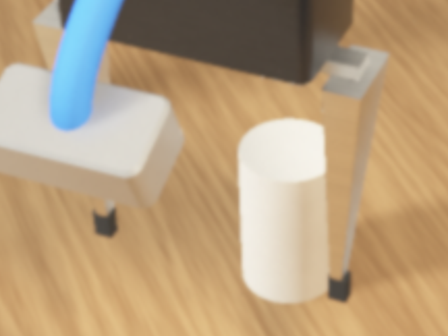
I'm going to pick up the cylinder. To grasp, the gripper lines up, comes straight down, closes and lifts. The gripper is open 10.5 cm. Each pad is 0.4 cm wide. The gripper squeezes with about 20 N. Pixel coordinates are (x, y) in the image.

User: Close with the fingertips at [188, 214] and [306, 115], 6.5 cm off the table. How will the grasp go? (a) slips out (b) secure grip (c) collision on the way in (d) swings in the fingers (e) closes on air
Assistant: a
